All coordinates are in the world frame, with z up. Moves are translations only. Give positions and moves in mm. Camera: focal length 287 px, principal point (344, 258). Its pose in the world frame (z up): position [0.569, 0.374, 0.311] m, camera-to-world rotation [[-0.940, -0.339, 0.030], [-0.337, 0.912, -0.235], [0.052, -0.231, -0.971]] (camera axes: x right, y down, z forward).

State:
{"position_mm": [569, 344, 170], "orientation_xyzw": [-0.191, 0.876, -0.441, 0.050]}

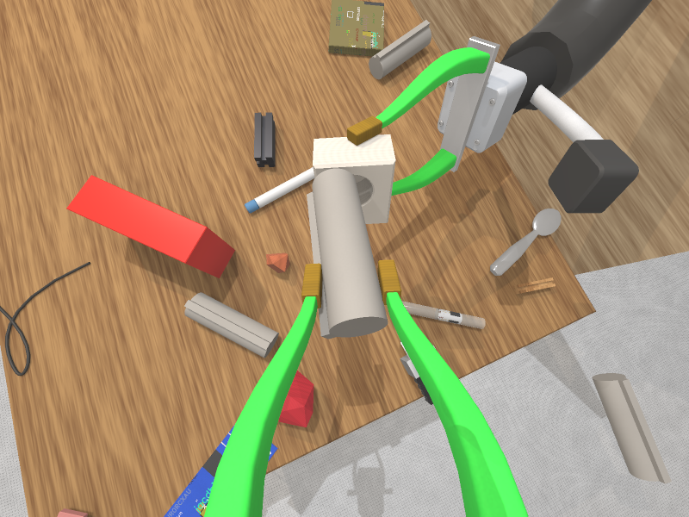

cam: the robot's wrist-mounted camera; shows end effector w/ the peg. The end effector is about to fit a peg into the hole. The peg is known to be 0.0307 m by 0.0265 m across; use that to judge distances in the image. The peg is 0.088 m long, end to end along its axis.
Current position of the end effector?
[569, 344, 170]

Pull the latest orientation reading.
[-0.191, 0.876, -0.441, 0.050]
